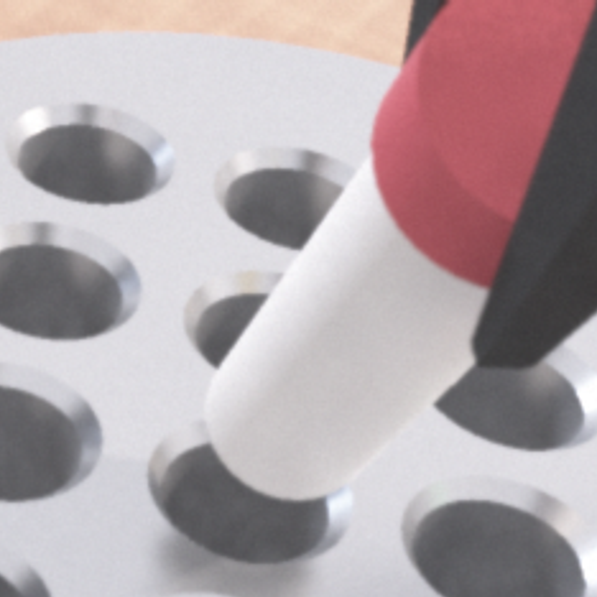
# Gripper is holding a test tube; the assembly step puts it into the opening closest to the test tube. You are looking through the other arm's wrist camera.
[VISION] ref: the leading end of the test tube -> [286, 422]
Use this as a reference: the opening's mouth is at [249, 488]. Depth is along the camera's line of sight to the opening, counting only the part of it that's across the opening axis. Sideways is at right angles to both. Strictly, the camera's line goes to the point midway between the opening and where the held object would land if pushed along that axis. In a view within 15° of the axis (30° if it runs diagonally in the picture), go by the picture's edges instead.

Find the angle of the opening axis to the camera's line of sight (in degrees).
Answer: 48°

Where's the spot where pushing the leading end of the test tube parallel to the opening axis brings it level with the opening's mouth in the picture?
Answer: [259, 489]

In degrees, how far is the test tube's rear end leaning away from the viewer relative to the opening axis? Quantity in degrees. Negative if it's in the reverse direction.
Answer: -21

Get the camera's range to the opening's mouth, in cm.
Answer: 18.6 cm

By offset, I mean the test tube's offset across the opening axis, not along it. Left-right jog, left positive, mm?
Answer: 1.1 mm

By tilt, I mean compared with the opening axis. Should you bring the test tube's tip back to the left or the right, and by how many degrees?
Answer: The right, 10°

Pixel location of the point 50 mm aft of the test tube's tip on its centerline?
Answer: [522, 149]
